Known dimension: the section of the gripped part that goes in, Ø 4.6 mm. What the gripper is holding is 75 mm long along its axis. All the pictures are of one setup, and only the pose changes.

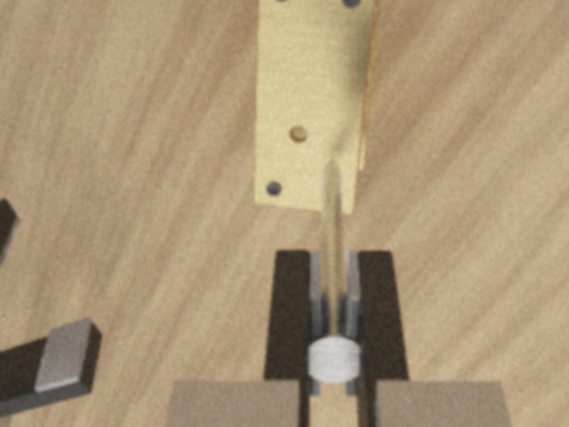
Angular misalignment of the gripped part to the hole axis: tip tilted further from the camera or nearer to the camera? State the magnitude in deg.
Further, 3°
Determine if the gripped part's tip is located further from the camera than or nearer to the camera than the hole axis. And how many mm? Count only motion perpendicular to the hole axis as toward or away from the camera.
Further, 4 mm
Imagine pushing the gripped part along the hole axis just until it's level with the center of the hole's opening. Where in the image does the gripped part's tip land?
(331, 159)
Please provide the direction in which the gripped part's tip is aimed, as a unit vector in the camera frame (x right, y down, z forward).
[-0.05, -0.64, 0.77]
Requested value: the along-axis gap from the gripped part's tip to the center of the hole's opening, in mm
0 mm

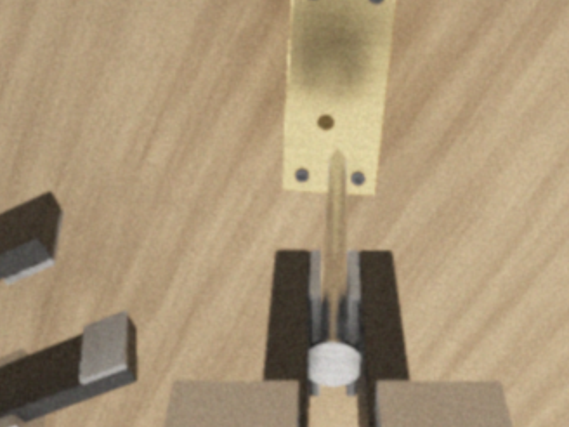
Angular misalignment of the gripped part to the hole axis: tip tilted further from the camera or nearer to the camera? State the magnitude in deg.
Nearer, 5°
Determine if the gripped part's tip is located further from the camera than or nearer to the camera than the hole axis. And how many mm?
0 mm
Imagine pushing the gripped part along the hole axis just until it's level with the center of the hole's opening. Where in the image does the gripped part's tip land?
(337, 123)
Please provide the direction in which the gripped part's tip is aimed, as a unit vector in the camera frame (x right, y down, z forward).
[-0.02, -0.68, 0.73]
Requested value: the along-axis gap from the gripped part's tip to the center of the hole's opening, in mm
18 mm

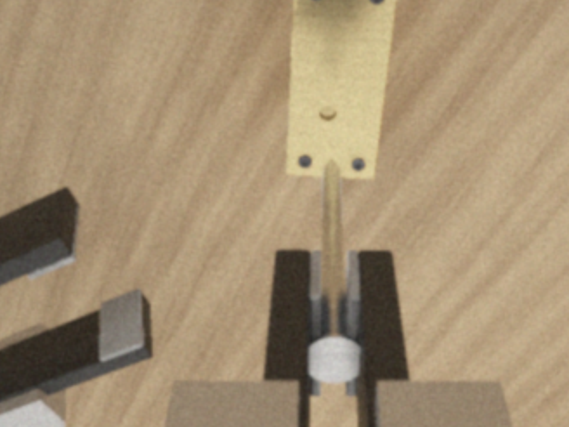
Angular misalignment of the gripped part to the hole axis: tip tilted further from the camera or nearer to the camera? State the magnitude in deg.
Further, 5°
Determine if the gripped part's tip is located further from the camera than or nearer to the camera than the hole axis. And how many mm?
Nearer, 1 mm
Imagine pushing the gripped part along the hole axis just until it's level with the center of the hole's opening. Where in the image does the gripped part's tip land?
(331, 111)
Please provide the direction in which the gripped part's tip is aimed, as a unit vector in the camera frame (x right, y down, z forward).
[-0.05, -0.64, 0.77]
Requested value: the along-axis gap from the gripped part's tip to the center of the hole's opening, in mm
27 mm

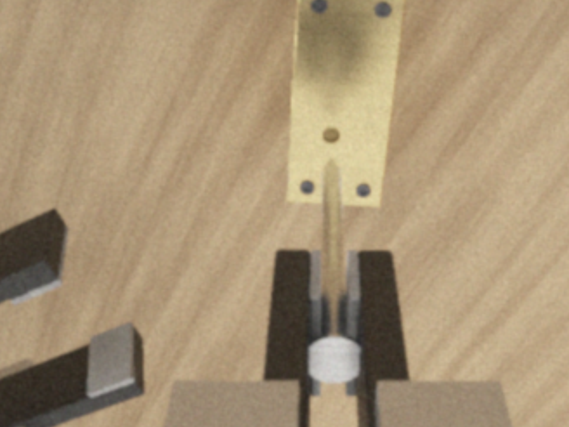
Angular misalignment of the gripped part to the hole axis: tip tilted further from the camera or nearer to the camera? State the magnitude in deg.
0°
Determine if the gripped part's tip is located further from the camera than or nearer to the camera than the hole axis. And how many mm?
0 mm
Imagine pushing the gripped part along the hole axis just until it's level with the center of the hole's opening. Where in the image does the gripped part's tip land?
(331, 135)
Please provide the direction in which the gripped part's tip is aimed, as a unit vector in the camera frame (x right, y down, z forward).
[-0.05, -0.64, 0.77]
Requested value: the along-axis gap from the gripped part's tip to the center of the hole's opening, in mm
15 mm

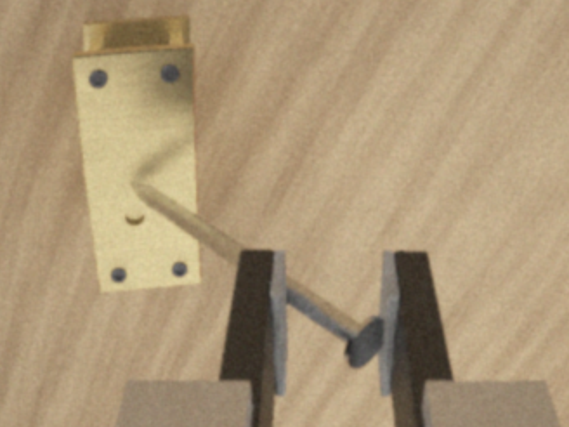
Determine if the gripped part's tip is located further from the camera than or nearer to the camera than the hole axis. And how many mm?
Nearer, 10 mm
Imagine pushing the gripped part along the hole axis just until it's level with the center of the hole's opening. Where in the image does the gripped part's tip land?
(130, 182)
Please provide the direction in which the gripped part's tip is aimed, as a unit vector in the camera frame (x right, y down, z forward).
[-0.73, -0.49, 0.47]
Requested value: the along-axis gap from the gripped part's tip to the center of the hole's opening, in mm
0 mm

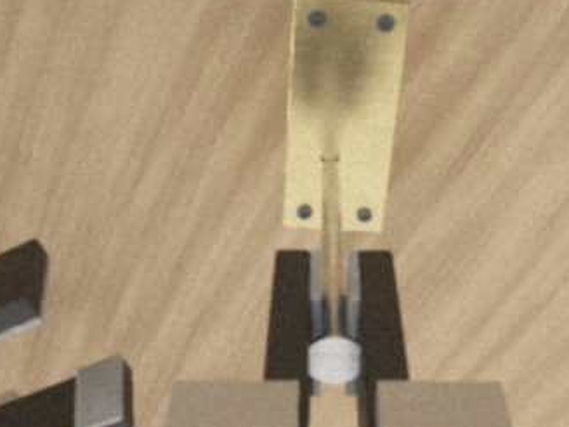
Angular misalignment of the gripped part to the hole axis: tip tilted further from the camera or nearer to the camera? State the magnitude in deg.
0°
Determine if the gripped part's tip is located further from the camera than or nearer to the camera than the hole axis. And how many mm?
0 mm
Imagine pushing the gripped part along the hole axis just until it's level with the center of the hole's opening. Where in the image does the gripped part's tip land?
(330, 157)
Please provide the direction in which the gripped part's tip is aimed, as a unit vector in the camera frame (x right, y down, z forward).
[-0.05, -0.64, 0.76]
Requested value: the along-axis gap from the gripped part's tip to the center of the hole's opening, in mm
1 mm

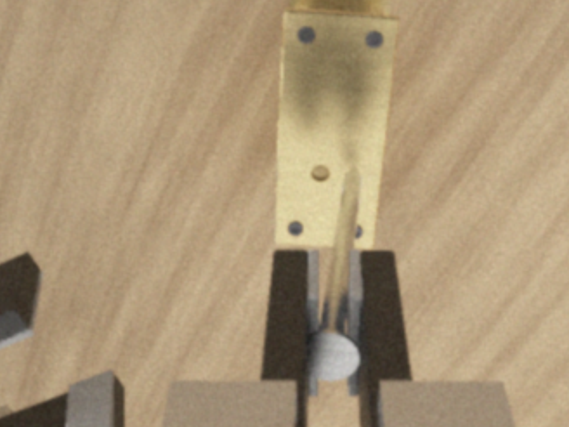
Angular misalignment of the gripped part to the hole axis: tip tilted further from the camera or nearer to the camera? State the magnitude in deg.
0°
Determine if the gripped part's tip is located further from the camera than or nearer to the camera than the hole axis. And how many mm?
Nearer, 2 mm
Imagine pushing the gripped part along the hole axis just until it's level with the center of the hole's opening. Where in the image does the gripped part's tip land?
(354, 166)
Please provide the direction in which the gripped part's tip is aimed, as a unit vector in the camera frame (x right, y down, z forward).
[0.04, -0.61, 0.79]
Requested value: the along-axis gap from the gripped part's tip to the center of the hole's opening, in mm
0 mm

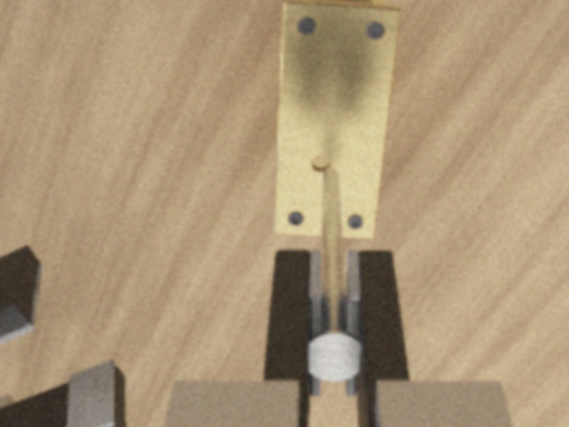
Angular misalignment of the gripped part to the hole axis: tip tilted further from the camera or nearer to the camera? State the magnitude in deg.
Further, 2°
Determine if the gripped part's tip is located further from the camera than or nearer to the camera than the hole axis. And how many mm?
0 mm
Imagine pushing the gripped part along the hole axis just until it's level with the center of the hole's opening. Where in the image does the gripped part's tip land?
(330, 165)
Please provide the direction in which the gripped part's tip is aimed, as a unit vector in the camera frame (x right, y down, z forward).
[-0.05, -0.62, 0.79]
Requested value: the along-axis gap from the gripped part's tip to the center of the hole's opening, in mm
0 mm
